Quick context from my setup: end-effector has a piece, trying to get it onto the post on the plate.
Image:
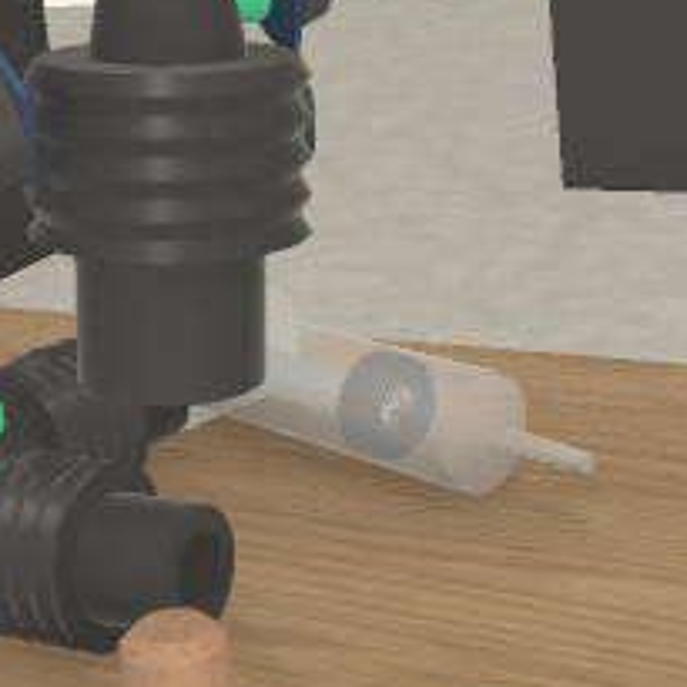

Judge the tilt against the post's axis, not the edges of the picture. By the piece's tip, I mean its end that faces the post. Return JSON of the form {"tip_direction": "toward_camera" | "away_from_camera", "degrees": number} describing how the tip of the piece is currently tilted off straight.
{"tip_direction": "toward_camera", "degrees": 2}

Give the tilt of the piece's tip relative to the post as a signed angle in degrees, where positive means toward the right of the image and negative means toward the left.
-6°

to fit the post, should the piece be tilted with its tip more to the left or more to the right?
right

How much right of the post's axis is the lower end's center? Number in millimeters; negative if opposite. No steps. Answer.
+4

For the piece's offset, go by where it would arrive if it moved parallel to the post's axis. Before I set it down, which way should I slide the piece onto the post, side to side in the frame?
Left

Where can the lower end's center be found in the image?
(171, 377)

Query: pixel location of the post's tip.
(170, 625)

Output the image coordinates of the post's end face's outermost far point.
(168, 608)

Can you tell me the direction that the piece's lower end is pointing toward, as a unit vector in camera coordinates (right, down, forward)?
[0.01, 0.98, 0.21]

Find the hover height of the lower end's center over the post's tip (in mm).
29 mm

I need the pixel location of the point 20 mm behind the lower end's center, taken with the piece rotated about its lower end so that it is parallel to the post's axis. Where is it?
(149, 205)

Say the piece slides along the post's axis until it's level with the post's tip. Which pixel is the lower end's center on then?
(202, 616)

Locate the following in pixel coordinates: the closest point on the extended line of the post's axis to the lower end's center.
(138, 385)
